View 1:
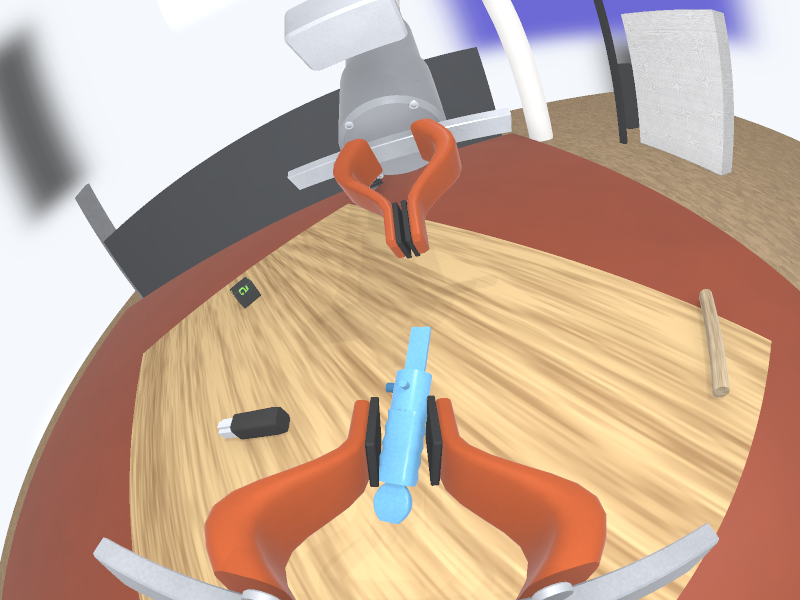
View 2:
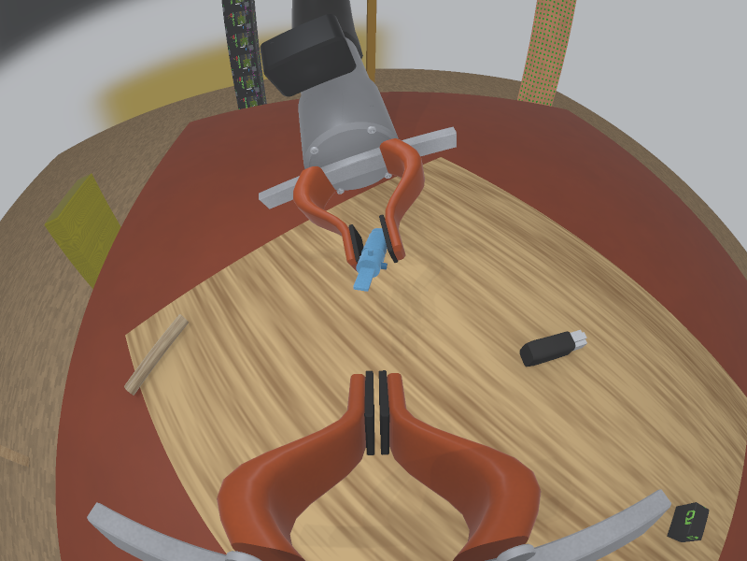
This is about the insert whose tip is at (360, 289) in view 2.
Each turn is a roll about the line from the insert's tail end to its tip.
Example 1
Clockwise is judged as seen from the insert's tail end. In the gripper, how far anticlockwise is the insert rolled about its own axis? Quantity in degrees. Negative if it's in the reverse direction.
22
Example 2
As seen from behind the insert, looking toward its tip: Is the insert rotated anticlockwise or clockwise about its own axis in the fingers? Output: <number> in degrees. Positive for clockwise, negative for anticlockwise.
-22
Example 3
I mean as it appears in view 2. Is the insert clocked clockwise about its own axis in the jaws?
yes
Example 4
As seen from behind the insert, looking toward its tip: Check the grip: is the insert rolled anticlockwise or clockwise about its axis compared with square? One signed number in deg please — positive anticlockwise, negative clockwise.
22
